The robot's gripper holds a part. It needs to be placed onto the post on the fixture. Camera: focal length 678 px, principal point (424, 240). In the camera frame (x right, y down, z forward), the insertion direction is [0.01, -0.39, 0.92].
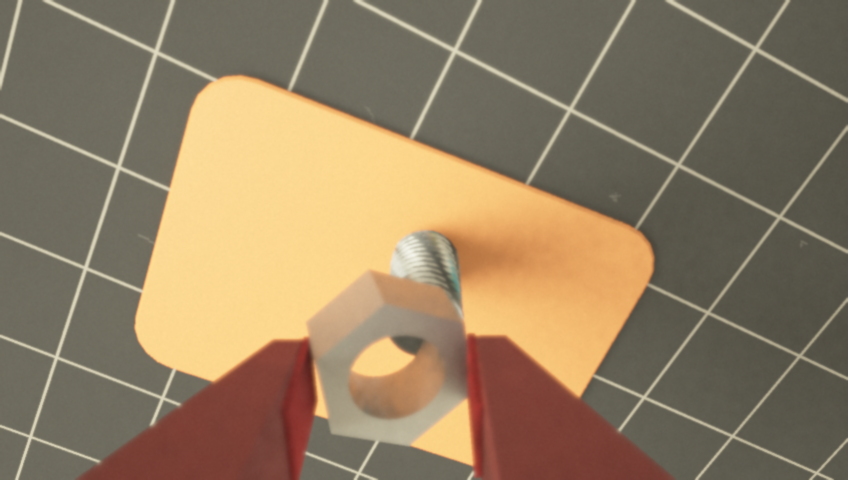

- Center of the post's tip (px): (424, 325)
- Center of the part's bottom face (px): (381, 337)
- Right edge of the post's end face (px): (461, 327)
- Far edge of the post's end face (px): (421, 356)
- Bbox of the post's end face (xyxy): [387, 292, 461, 356]
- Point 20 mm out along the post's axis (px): (423, 386)
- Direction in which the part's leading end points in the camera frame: [-0.27, -0.38, 0.89]
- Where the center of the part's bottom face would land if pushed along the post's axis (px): (382, 324)
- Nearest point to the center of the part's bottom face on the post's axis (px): (424, 338)
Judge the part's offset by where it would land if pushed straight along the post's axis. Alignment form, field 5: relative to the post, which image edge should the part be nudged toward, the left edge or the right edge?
Right edge
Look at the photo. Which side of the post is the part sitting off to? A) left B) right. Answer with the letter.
A
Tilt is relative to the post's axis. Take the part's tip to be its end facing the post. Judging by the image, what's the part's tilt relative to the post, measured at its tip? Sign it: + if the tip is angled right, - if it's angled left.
-16°
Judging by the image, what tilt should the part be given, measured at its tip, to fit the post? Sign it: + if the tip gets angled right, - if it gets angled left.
16°
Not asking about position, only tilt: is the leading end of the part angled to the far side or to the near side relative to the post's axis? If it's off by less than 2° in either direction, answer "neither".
neither
